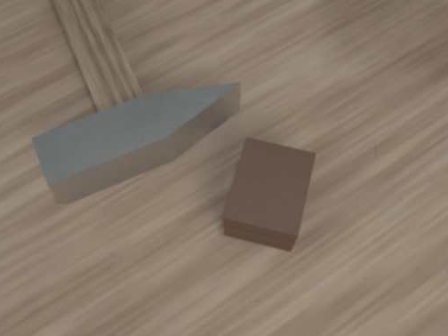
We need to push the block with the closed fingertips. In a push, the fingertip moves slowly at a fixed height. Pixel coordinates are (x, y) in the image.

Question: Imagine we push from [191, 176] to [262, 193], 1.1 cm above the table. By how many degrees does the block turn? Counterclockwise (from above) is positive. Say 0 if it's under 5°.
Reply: 0
